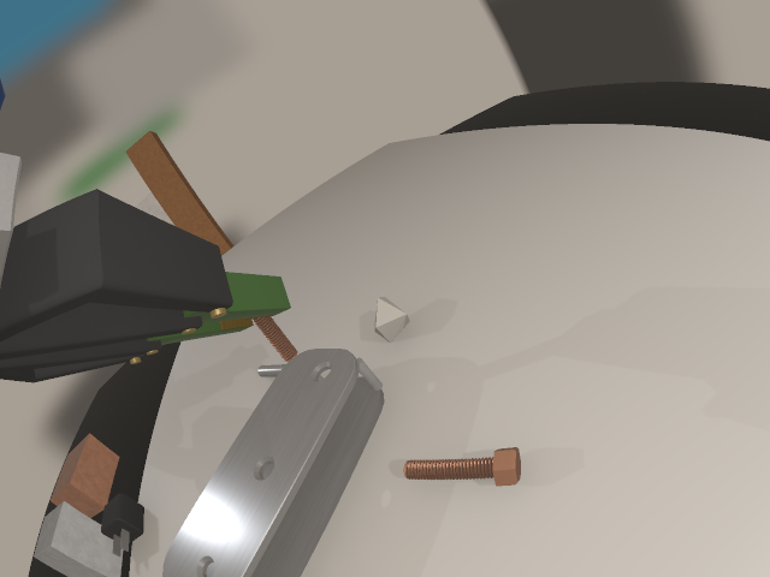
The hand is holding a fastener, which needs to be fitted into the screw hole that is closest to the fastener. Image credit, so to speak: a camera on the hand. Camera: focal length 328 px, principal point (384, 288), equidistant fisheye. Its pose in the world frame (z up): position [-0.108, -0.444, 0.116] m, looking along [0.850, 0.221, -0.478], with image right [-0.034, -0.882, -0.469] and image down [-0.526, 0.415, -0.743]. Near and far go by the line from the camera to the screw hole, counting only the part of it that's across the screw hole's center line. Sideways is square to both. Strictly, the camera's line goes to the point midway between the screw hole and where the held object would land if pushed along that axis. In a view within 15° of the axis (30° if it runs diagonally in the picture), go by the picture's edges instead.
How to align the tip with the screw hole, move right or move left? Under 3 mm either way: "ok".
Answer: right
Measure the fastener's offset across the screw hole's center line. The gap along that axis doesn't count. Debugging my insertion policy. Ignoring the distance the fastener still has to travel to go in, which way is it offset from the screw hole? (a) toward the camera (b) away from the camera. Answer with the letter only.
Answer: b
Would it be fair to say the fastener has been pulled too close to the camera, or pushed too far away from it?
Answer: pushed
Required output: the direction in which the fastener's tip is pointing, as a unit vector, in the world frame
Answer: [-0.11, 0.01, -0.99]
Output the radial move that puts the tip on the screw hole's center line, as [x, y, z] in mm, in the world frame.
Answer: [-0.4, -7.1, 0.0]
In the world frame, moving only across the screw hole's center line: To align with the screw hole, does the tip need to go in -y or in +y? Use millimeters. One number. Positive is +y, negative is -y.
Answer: -7.1
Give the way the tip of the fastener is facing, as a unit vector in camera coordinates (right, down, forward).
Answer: [0.46, 0.80, 0.39]
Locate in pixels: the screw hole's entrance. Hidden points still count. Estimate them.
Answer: (321, 371)
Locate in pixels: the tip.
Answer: (291, 356)
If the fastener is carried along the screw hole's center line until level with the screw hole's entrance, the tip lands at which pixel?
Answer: (309, 375)
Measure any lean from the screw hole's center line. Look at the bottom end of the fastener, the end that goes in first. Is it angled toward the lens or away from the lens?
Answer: toward
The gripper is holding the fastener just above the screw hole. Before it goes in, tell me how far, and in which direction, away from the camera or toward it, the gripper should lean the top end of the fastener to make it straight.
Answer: 5 degrees, toward the camera
